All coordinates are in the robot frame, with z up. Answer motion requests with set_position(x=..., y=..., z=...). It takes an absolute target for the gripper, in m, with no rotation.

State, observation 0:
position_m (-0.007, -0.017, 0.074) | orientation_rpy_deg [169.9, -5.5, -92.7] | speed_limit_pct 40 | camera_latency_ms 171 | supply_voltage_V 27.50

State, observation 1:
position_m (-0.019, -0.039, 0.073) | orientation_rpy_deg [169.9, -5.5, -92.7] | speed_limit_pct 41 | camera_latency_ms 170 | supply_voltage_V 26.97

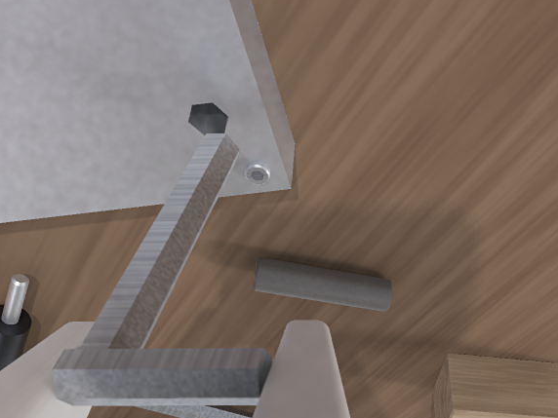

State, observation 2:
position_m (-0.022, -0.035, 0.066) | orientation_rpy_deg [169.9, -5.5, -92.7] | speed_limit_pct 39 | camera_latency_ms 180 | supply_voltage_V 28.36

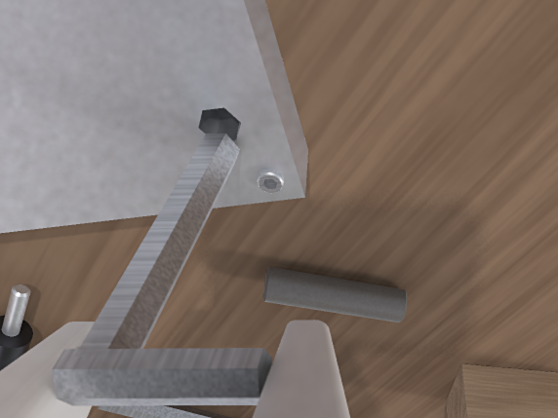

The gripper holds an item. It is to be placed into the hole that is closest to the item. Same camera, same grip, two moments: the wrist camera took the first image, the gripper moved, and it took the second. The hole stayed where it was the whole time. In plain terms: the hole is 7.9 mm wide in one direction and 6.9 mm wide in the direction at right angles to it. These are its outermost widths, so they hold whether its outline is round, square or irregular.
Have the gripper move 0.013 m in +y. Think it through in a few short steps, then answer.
Now at (-0.022, -0.035, 0.066)
Move by (0.000, 0.013, 0.000)
x: -0.022 + 0.000 = -0.022
y: -0.035 + 0.013 = -0.022
z: 0.066 + 0.000 = 0.066
Final answer: set_position(x=-0.022, y=-0.022, z=0.066)

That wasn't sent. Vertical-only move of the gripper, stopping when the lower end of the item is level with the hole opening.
set_position(x=-0.022, y=-0.035, z=0.065)

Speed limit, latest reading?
39%

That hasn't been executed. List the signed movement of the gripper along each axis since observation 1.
(-0.003, 0.004, -0.007)
